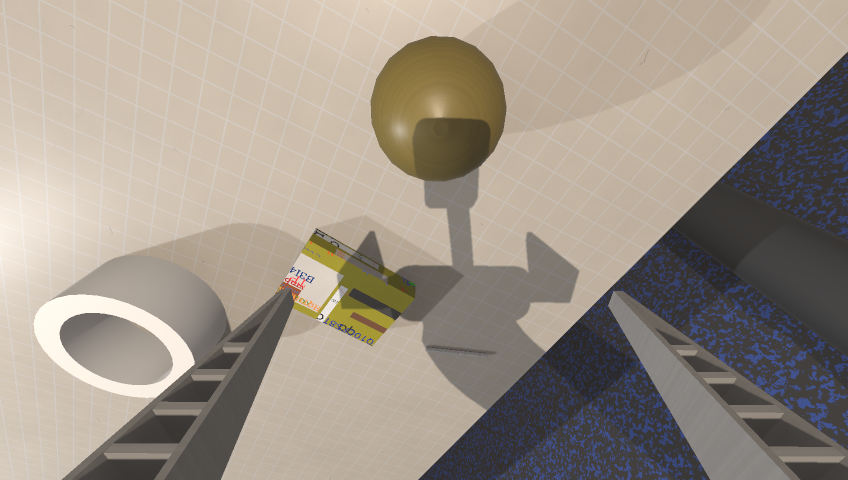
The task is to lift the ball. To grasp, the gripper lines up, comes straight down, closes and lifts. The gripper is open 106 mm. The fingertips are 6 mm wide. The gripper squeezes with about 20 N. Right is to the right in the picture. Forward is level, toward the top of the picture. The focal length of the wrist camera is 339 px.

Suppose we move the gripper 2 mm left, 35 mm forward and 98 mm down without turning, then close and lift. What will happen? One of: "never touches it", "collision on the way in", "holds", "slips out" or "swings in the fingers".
holds
